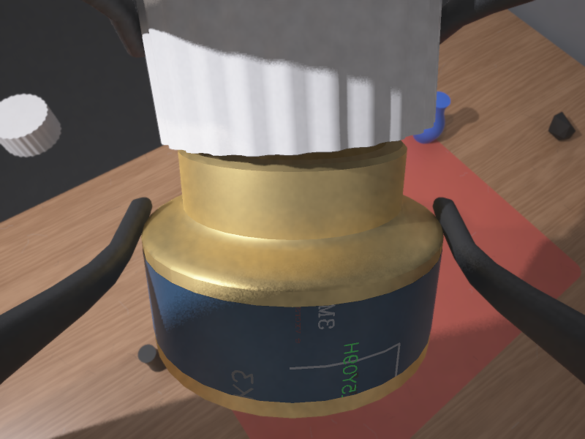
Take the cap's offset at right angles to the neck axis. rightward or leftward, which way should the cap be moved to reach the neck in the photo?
leftward

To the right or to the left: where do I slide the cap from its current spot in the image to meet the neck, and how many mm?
To the left, 1 mm

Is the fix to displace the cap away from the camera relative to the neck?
Yes

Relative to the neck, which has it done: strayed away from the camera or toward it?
toward

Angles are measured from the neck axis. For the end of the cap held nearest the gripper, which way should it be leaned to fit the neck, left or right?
right

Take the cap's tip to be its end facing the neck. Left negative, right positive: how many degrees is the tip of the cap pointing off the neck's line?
4°

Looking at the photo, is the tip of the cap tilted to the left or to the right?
To the right.
